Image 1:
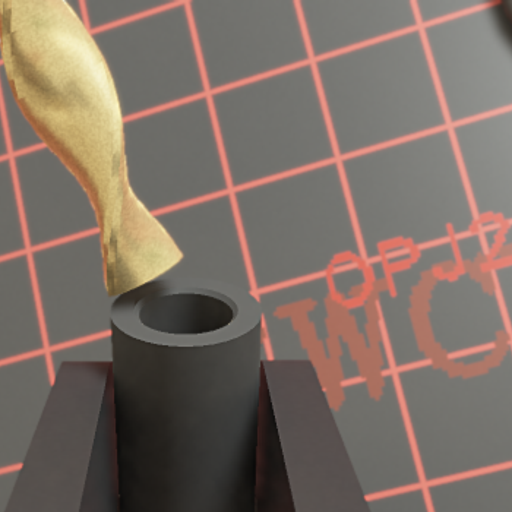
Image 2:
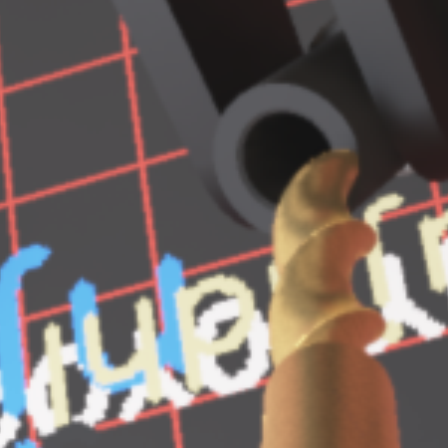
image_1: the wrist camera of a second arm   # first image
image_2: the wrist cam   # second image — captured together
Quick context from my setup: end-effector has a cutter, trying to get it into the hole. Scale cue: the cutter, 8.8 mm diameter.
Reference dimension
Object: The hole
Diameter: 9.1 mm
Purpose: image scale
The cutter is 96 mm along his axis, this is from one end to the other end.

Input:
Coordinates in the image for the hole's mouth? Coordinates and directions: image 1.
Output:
(186, 309)
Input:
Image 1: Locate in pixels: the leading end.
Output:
(145, 275)
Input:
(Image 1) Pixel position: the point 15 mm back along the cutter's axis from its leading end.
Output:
(82, 131)
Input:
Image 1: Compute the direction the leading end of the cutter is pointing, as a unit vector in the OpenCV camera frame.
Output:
[0.37, 0.83, 0.41]
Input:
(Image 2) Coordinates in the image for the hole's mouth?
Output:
(286, 162)
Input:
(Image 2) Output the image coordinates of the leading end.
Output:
(323, 188)
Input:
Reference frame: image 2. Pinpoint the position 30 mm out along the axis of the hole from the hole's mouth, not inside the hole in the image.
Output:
(143, 269)
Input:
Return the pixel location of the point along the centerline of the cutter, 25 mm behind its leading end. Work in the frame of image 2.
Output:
(326, 273)
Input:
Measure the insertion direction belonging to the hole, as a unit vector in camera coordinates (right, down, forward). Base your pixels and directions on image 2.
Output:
[0.35, -0.43, 0.83]
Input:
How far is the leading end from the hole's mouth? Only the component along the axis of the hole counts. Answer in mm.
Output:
2.4 mm
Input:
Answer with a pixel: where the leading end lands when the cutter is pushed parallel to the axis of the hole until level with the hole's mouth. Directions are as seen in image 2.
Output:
(333, 180)
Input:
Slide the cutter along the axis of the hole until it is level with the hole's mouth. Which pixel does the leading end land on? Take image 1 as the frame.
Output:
(146, 297)
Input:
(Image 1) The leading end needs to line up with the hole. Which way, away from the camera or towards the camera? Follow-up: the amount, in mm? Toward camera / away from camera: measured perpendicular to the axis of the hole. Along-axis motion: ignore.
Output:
2.8 mm towards
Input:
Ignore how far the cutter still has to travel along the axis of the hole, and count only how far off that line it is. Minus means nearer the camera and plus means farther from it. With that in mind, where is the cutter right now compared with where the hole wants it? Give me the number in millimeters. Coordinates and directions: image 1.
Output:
+2.8 mm
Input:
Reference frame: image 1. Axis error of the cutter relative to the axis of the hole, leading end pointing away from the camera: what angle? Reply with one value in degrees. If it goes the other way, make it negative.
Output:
-6
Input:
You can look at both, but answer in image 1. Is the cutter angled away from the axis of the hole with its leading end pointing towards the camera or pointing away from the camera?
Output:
Towards
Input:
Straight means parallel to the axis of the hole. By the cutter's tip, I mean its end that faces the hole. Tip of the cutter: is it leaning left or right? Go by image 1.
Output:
Right.
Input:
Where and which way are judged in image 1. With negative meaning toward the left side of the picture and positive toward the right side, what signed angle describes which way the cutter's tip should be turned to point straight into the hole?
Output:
-21°
